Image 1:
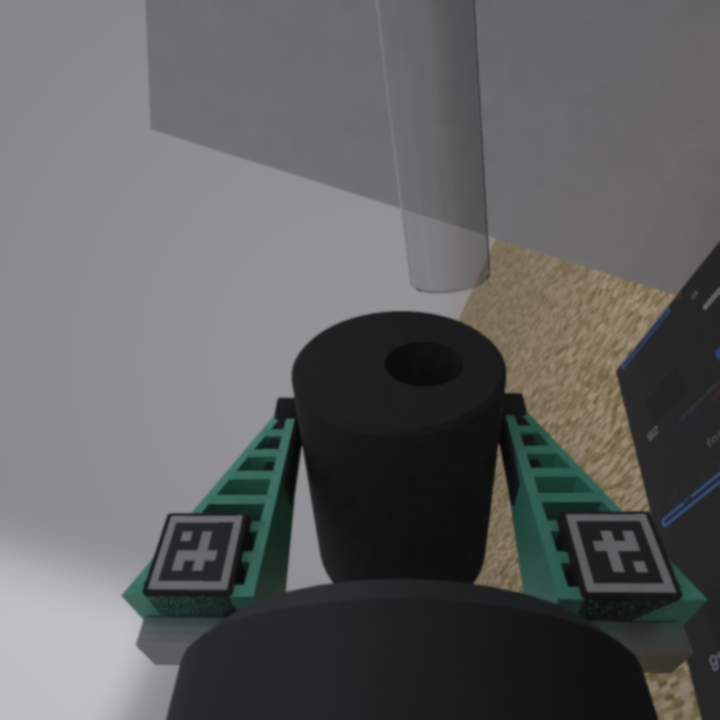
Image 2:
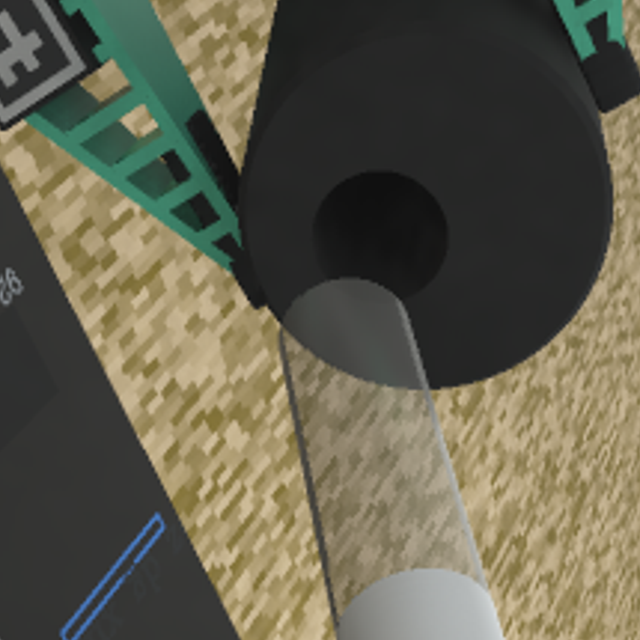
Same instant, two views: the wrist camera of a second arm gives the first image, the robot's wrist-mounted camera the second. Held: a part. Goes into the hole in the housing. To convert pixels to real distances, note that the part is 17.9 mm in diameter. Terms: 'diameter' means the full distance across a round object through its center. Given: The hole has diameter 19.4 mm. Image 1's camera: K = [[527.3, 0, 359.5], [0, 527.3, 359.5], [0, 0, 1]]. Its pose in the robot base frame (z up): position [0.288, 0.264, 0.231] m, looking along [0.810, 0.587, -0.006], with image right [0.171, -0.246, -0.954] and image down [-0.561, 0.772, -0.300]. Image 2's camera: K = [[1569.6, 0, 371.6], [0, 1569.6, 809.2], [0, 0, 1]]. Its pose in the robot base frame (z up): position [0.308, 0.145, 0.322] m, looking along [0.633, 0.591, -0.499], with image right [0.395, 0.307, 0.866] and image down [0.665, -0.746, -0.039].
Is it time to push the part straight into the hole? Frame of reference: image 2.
Not yet. Tilt the part's back end 10 deg left and 5 deg to the near side, pivoting on its tip. Move the part 4.2 mm right and 4.0 mm to the near side. Then slide it straight in.
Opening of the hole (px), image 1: (423, 362)
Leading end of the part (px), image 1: (449, 282)
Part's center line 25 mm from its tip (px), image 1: (439, 164)
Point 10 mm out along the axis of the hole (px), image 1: (424, 327)
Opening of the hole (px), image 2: (380, 239)
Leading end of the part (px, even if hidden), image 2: (343, 334)
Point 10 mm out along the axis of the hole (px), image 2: (378, 270)
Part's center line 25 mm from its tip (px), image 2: (371, 447)
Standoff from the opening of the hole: 21.2 mm
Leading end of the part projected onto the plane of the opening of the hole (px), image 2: (349, 263)
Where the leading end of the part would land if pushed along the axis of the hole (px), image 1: (446, 360)
